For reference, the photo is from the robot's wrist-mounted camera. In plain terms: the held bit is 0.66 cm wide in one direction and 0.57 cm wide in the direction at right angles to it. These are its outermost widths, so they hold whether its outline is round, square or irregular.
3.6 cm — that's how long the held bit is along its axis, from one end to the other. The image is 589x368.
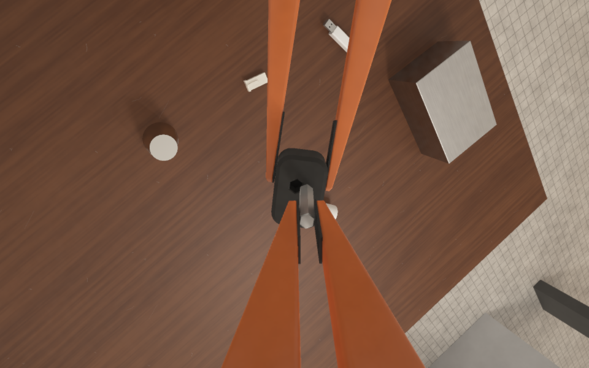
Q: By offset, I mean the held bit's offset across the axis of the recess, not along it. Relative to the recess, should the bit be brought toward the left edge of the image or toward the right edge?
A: It should be brought toward the left edge.
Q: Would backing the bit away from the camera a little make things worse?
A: Yes
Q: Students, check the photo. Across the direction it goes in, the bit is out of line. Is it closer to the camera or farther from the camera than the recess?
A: Farther
